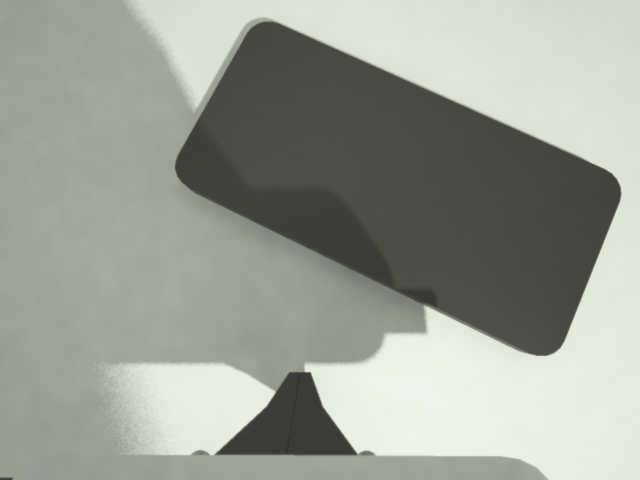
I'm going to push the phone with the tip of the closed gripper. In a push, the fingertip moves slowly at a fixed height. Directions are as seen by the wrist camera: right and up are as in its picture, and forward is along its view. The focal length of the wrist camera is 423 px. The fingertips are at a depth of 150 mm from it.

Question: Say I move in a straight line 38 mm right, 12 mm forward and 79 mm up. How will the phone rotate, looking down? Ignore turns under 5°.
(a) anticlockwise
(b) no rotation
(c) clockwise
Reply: b
